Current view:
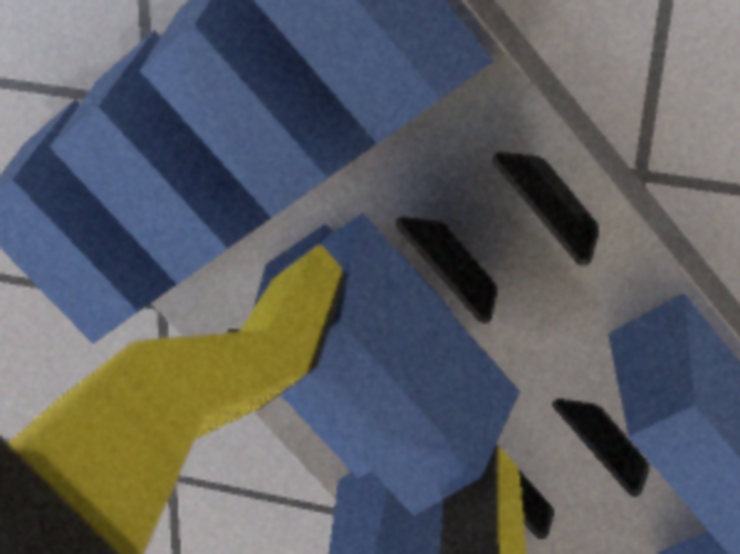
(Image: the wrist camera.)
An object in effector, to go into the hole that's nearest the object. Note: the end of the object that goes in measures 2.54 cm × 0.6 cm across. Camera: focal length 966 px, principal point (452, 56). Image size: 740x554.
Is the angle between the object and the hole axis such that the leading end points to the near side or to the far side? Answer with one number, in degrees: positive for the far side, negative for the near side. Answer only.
4
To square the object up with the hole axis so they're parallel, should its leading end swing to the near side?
Yes
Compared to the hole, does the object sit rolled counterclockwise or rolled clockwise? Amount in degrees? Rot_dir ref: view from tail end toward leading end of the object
0°
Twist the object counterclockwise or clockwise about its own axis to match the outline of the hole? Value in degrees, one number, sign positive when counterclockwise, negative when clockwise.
0
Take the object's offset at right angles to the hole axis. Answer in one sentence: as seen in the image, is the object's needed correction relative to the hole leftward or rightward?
Its needed correction is rightward.
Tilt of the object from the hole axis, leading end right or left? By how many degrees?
Left, 3°
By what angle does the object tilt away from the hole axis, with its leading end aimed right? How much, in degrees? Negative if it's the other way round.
-3
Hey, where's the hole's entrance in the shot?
(454, 264)
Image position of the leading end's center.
(416, 290)
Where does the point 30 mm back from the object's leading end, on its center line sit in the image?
(385, 394)
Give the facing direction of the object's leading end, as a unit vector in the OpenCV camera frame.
[0.12, -0.30, 0.94]
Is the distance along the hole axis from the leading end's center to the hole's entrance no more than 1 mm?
No
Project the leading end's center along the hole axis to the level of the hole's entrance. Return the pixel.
(428, 260)
